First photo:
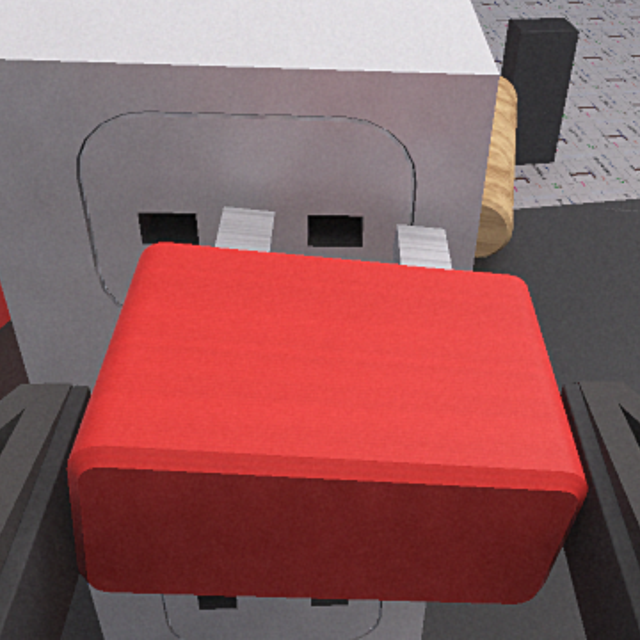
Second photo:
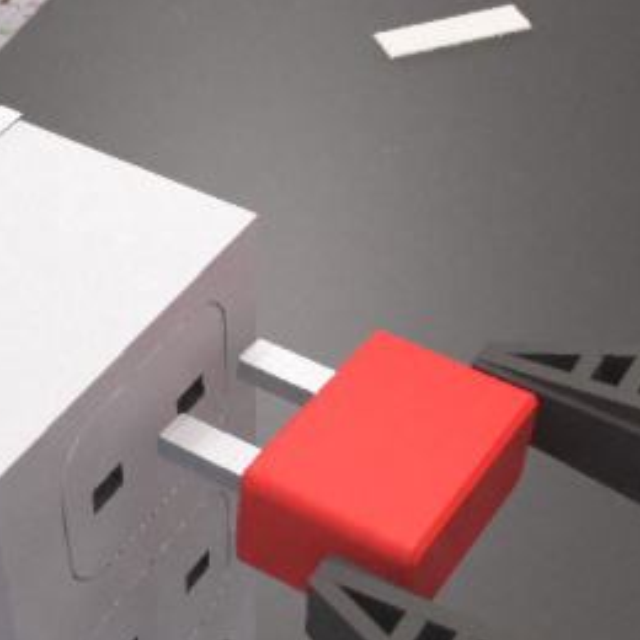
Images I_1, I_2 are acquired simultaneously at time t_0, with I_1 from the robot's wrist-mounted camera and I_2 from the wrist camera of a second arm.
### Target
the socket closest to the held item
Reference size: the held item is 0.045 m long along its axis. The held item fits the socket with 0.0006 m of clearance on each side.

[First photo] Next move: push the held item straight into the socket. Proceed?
Not yet. Roll the held item 6 degrees counterclockwise, as seen from its back end. Move the held item 10.6 mm left and 3.8 mm farther from the camera. Then guide it straight in.

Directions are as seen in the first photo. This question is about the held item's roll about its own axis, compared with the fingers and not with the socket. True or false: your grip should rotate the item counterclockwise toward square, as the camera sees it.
True

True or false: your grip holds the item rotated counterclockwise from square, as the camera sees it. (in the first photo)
False
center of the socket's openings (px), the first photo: x=252, y=230
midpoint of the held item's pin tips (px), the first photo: x=334, y=228
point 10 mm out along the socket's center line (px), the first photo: x=245, y=276
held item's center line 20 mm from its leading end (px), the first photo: x=333, y=333
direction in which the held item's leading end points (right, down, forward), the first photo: [-0.07, -0.57, 0.82]
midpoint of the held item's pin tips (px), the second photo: x=208, y=393
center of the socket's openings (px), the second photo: x=150, y=441
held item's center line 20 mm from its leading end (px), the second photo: x=319, y=445
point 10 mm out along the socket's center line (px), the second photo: x=204, y=468
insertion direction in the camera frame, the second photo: [-0.83, -0.38, 0.41]
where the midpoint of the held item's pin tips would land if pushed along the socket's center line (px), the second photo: x=189, y=385
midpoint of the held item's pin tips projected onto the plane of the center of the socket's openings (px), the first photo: x=335, y=213
